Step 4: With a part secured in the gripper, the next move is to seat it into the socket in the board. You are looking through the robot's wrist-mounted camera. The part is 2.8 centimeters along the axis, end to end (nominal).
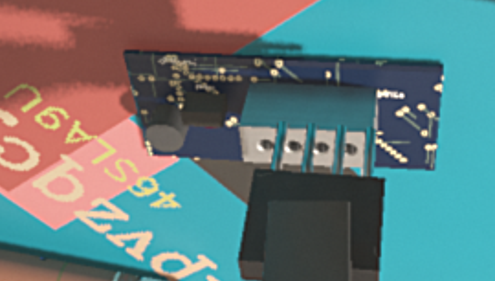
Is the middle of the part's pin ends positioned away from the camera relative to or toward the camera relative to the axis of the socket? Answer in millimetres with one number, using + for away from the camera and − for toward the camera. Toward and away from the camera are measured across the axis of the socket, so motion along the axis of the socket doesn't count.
-9.4

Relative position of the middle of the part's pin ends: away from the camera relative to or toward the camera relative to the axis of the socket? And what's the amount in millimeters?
toward, 9.4 mm

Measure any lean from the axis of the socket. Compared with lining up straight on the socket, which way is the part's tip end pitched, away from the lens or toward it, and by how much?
Toward the lens, 9°

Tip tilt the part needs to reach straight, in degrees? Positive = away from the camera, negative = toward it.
+9°
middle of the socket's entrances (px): [307, 147]
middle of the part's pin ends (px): [326, 127]
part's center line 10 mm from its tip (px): [320, 175]
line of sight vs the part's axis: 53°
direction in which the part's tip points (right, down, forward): [0.07, -0.77, 0.63]
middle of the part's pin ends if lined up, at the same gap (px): [305, 161]
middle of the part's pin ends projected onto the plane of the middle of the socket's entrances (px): [328, 113]
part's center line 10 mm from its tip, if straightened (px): [320, 170]
